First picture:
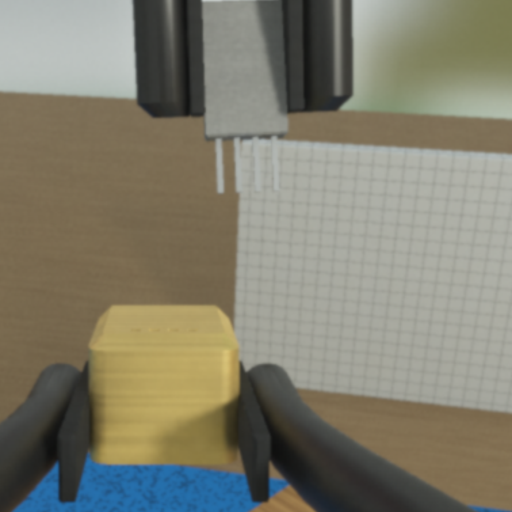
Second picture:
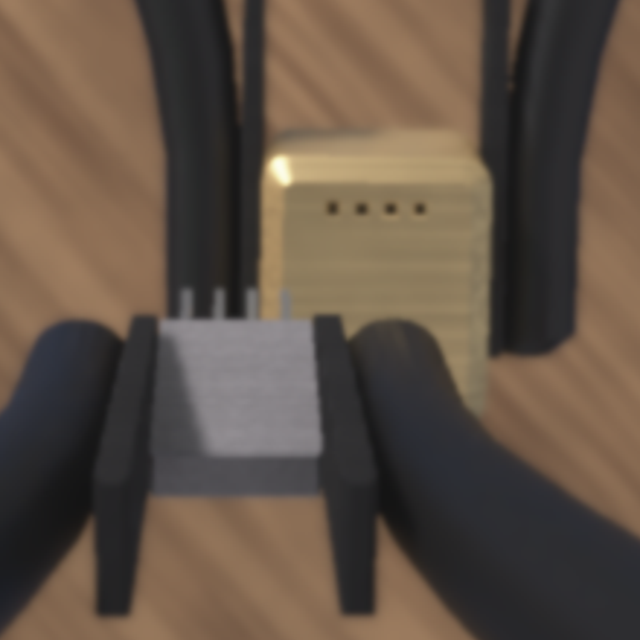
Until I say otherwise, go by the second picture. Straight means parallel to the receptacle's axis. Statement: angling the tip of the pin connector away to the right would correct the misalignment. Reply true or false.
true

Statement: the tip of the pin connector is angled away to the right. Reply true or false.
false

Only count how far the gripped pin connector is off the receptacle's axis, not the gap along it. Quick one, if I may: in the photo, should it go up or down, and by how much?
Up, 3 mm

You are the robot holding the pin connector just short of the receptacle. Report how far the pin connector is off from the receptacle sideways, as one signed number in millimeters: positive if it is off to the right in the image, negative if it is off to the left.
-12 mm

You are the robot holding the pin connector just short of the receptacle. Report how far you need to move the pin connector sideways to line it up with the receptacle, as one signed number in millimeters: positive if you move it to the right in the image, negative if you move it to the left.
+12 mm

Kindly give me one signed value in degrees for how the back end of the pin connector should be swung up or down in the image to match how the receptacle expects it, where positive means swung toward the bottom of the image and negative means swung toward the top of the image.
-12°
